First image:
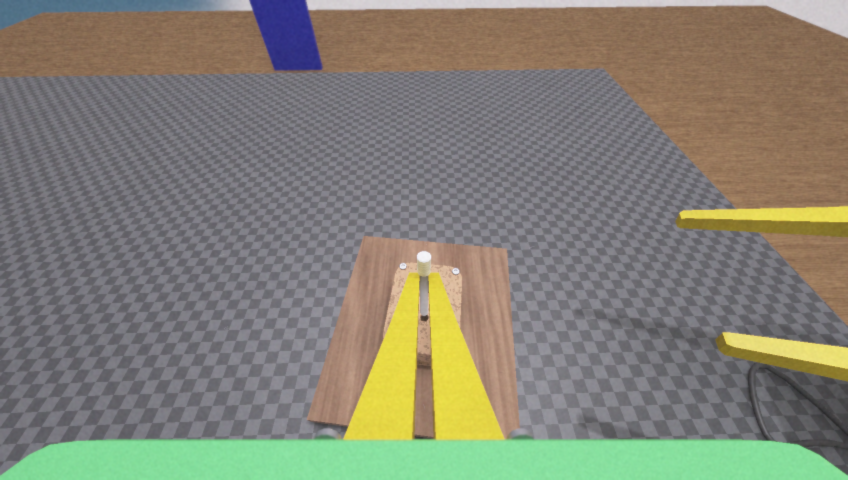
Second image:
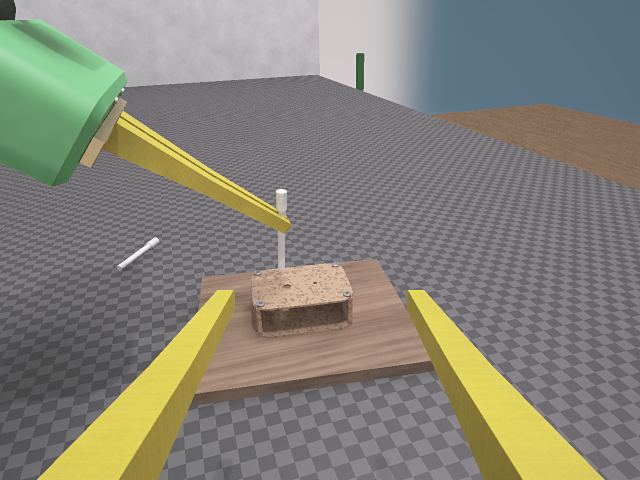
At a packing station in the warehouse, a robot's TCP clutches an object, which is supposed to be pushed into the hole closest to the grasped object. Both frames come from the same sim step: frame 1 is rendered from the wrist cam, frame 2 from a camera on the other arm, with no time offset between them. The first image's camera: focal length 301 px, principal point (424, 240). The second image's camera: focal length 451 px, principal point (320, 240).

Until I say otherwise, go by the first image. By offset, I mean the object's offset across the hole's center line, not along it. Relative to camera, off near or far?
Near

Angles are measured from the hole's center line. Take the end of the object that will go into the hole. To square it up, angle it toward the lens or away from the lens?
Away from the lens

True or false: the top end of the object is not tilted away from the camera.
False
